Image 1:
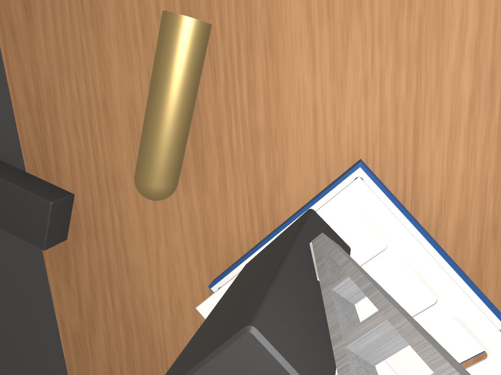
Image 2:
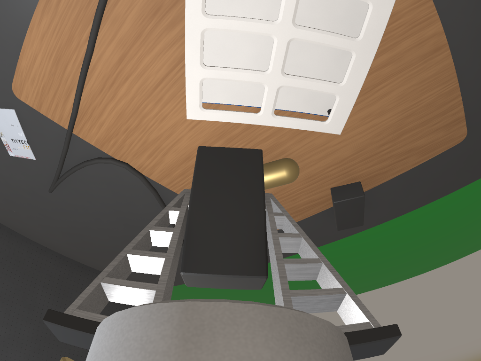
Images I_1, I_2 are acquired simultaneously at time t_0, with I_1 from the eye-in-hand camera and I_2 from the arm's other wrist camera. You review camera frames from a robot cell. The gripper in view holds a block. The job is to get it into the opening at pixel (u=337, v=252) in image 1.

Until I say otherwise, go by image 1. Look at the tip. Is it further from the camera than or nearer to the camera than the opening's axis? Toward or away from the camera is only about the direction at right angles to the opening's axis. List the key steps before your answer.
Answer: Image 1: tip at (295, 257), opening at (337, 252)
Image 2: tip at (229, 159), opening at (232, 97)
Let g be the gap along the axis, d the offset away from image 1's camera, and s the offset to the right in image 1
s ≈ -17.4 mm
In image 1 it looks 5.9 mm out along the axis: 0.4 g + 0.91 d + 0.1 s = 5.9
In image 2 it looks 39.9 mm out along the axis: 0.56 g - 0.44 d - 0.71 s = 39.9
Solving: g = 41.5 mm, d = -9.8 mm
Final answer: Nearer

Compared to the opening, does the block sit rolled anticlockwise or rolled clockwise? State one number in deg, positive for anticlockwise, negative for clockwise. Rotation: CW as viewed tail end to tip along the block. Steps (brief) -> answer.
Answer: Across its tip, its midline runs from (277, 239) to (313, 276)
Matched to the opening, that would run from (278, 238) to (312, 277)
So it's rolled about 2° anticlockwise
Final answer: 2
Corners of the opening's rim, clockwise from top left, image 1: (289, 257), (354, 207), (390, 247), (322, 293)
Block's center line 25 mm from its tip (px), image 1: (282, 286)
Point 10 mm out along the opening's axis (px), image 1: (336, 260)
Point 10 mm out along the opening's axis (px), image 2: (232, 105)
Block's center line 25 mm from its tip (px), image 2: (228, 190)
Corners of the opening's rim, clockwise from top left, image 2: (202, 79), (265, 85), (260, 114), (201, 109)
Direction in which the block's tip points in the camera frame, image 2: [0.01, -0.79, 0.61]
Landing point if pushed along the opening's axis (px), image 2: (231, 119)
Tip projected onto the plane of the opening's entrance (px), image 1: (309, 224)

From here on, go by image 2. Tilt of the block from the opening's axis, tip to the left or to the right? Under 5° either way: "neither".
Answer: neither
